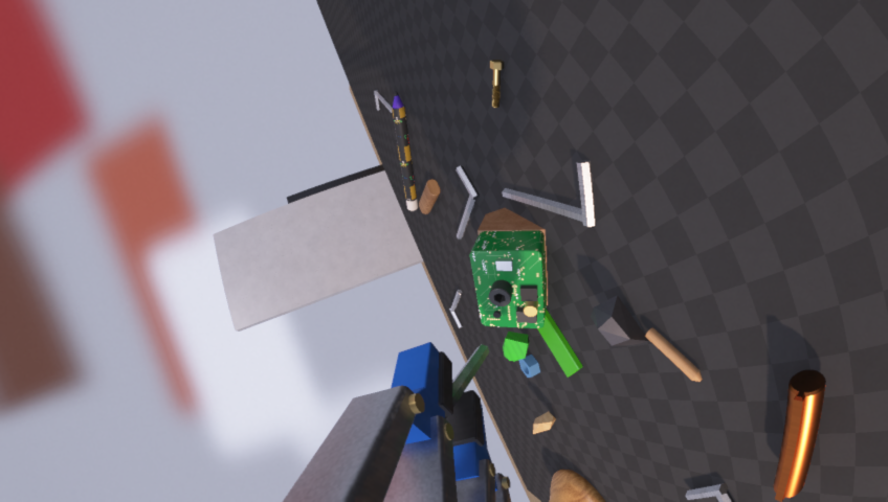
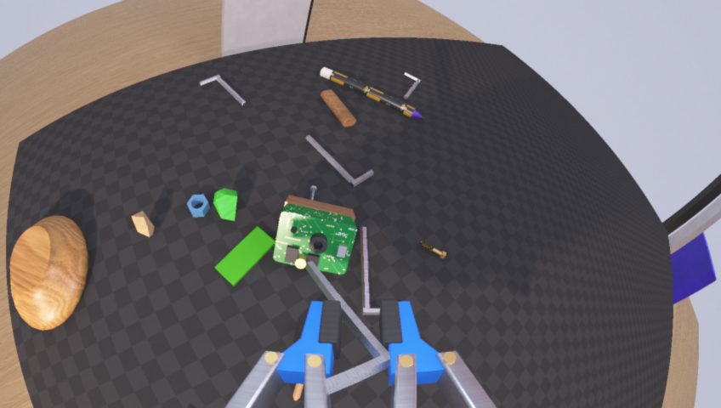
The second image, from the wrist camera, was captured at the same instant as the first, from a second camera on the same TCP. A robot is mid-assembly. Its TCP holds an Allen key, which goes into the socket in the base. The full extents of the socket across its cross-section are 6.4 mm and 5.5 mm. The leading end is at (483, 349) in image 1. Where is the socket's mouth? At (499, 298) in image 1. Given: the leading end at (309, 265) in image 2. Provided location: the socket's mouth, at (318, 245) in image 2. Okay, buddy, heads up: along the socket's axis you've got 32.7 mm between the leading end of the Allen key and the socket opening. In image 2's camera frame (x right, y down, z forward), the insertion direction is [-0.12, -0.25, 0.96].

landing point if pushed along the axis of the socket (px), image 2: (312, 242)
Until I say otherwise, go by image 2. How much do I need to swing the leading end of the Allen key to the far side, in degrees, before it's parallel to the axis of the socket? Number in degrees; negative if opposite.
+4
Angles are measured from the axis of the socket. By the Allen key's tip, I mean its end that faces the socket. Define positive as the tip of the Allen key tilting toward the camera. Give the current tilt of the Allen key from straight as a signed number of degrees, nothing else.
4
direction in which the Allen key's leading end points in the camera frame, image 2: [-0.52, -0.33, 0.79]
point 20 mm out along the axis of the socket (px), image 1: (491, 324)
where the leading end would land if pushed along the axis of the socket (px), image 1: (497, 304)
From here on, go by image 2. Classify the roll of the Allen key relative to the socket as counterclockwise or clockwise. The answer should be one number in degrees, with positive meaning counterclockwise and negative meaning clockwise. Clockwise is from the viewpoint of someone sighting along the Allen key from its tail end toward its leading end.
+15
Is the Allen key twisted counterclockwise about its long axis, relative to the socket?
yes
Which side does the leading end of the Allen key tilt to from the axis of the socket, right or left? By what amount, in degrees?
25 deg left
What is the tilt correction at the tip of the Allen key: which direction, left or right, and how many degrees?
Right, 25°
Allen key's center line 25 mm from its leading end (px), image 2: (330, 292)
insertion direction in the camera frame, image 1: [0.31, -0.51, 0.80]
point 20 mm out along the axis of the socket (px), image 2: (317, 259)
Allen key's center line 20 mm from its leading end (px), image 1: (471, 367)
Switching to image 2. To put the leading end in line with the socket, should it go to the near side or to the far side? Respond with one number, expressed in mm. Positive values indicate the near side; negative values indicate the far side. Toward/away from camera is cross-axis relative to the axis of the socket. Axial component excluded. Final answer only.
-2.2
